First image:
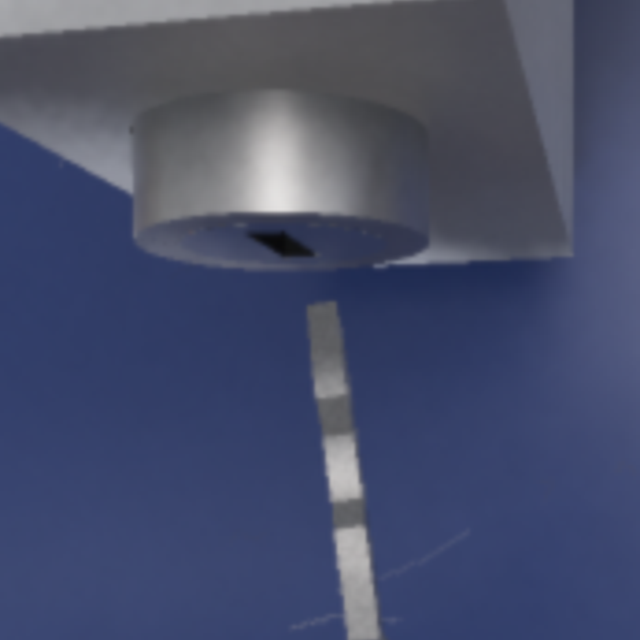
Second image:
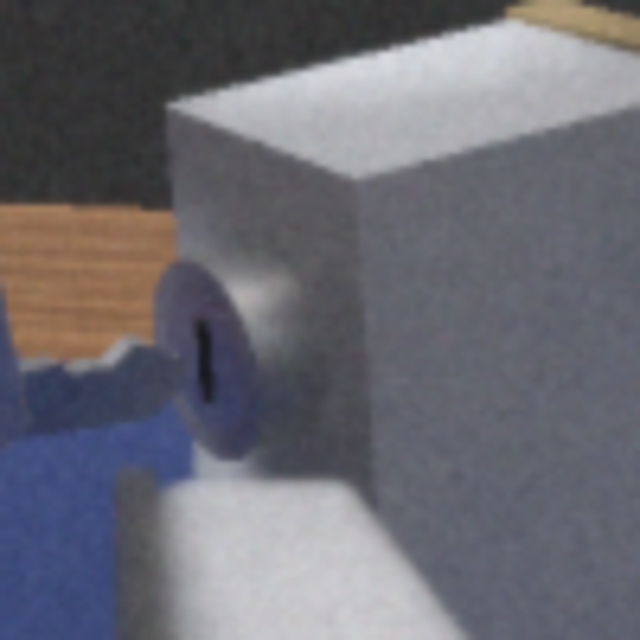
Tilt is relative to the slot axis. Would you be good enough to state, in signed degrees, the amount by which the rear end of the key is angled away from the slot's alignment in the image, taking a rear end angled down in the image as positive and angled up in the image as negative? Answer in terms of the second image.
-6°

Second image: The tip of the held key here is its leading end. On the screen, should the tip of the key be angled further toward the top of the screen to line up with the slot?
Yes

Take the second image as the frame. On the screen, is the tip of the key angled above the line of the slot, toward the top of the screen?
No

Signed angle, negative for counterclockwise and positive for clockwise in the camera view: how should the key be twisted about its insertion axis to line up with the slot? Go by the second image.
-10°

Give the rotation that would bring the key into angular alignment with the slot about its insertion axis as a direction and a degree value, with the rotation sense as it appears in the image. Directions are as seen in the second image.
anticlockwise 10 deg

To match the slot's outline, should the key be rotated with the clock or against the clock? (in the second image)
against

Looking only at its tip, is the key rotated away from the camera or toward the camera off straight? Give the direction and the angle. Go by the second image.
Away from the camera, 13°

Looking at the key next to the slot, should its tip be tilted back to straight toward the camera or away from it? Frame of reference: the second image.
Its tip should be tilted back toward the camera.

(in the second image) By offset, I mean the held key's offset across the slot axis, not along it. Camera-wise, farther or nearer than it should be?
Nearer
